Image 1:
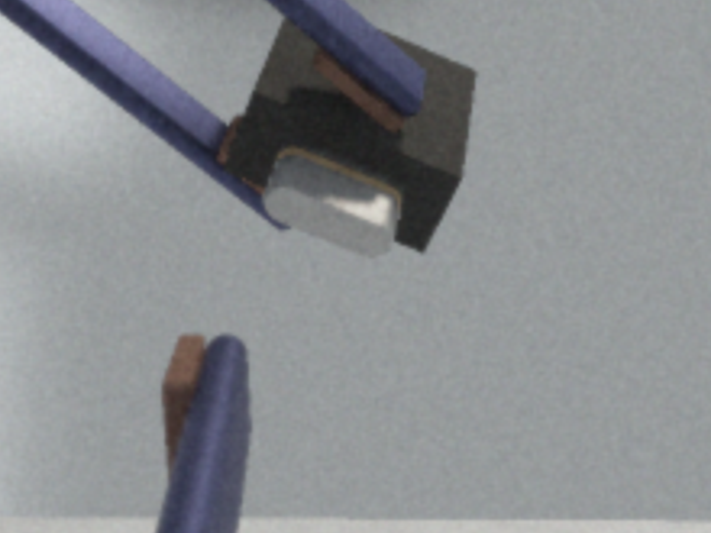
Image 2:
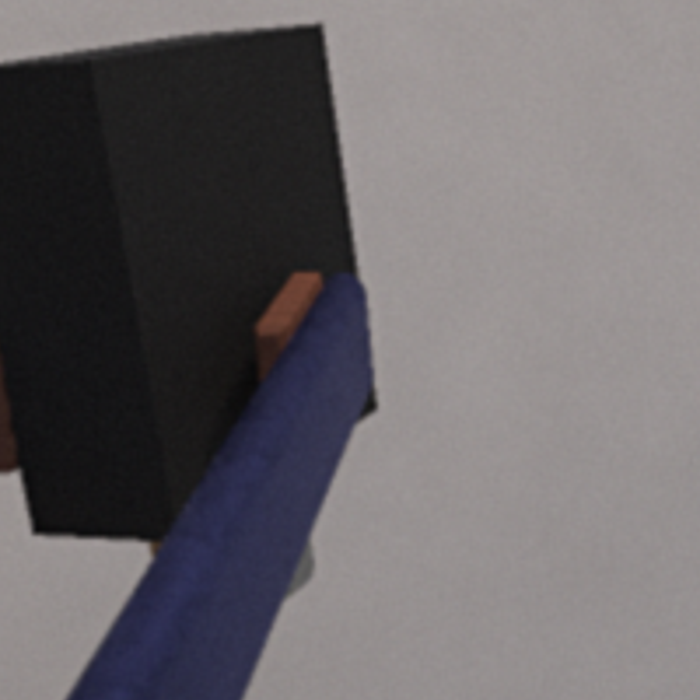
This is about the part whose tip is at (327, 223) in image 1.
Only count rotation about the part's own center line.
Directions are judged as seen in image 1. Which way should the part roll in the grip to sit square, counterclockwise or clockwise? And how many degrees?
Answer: clockwise, 20°
